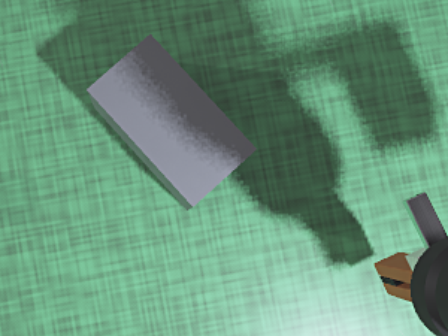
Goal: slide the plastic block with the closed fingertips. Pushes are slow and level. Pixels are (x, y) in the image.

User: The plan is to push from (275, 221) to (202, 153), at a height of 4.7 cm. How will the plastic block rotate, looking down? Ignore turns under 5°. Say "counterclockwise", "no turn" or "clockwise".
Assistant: no turn
